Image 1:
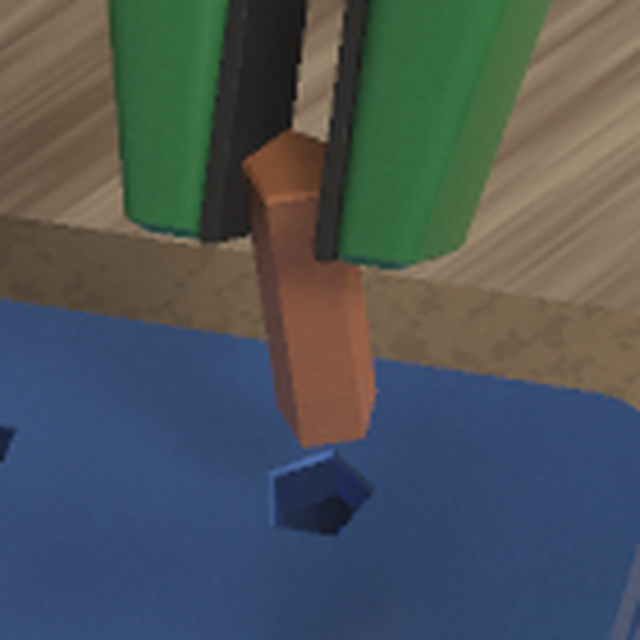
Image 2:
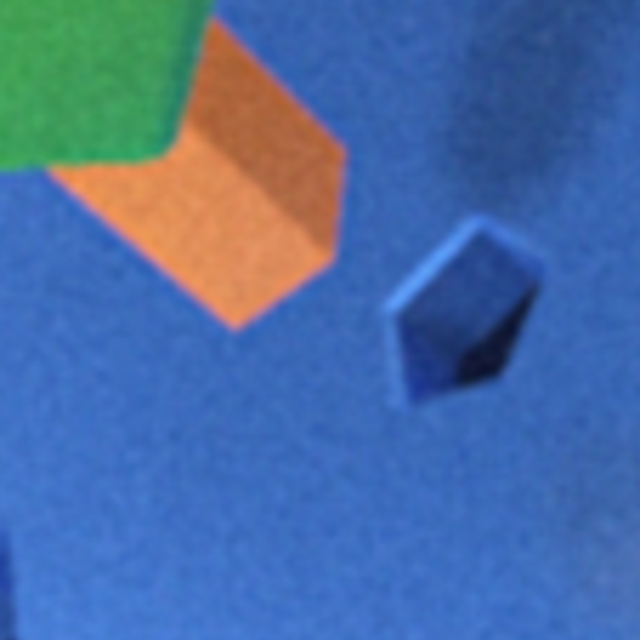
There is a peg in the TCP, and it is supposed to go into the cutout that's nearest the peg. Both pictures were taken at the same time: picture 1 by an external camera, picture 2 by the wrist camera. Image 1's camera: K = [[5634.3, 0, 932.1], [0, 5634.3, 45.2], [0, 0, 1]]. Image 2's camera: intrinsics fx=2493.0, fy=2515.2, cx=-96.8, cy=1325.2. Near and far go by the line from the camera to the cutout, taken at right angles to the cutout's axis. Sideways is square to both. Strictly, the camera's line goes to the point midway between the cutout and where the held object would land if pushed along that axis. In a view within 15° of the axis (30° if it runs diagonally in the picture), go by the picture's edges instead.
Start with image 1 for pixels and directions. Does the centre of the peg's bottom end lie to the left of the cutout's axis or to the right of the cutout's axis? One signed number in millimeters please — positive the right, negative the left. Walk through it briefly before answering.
Tip at (329, 414), cutout at (317, 494)
Gap along the axis ≈ 12.3 mm
Pushed straight in, it lands at (344, 511)
Its miss has a component of 24.3 px to the right
Scale that way ≈ 12.58 px/mm
Offset = 24.3 / 12.58 = 1.9 mm
So: +1.9
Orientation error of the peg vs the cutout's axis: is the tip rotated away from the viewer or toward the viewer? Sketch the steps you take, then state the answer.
If it were straight, the peg would be seen about 39° from end-on
It's seen about 42° from end-on
Its back end leans 42 - 39 = 3° away from the viewer, so its tip points toward the viewer
So: Toward
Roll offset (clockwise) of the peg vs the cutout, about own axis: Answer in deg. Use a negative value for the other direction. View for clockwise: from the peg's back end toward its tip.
-23
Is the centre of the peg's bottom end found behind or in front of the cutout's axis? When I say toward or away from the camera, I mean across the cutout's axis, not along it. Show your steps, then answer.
Image 1: tip at (329, 414), cutout at (317, 494)
Image 2: tip at (275, 236), cutout at (460, 312)
Let g be the gap along the axis, d the offset away from image 1's camera, and s the offset to the right in image 1
s ≈ 1.9 mm
In image 1 it looks 6.0 mm out along the axis: 0.62 g + 0.78 d = 6.0
In image 2 it looks 2.3 mm across the axis (down is positive): -0.99 d + 0.11 s = 2.3
Solving: g = 12.3 mm, d = -2.1 mm
So: In front
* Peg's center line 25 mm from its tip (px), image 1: (297, 196)
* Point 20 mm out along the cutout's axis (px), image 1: (291, 336)
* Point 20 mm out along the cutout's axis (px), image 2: (173, 68)
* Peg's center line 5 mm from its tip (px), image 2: (203, 170)
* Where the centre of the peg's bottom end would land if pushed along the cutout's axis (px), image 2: (445, 375)
